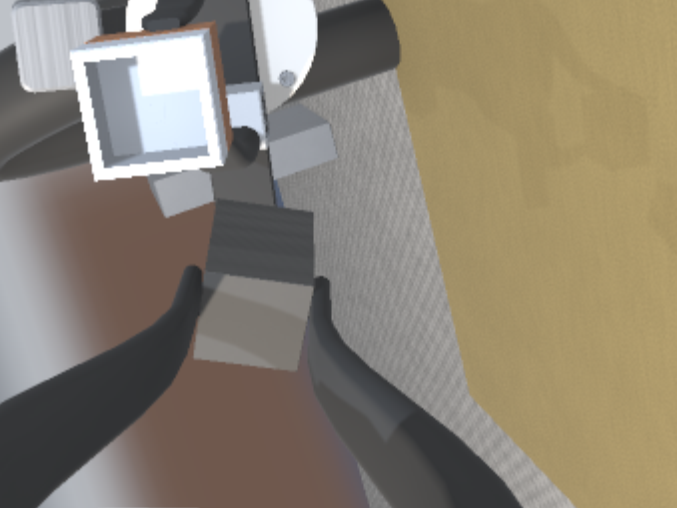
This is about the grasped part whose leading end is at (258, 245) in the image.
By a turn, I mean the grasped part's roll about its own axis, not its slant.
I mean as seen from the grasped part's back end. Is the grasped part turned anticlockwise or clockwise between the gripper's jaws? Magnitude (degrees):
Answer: 4° clockwise
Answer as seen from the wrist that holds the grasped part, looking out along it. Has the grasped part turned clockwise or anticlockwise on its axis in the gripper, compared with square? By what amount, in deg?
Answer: 4° clockwise
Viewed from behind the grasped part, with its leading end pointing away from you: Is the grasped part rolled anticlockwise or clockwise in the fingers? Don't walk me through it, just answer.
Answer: clockwise
